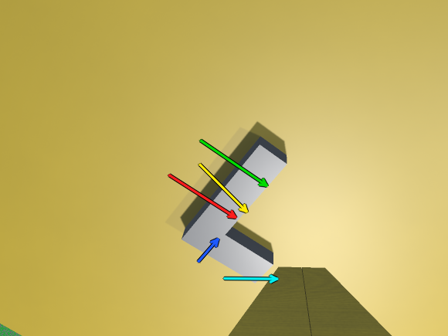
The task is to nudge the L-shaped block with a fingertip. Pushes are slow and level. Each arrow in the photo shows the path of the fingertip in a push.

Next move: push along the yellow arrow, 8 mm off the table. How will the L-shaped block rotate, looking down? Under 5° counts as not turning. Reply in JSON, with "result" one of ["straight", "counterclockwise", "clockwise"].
{"result": "clockwise"}
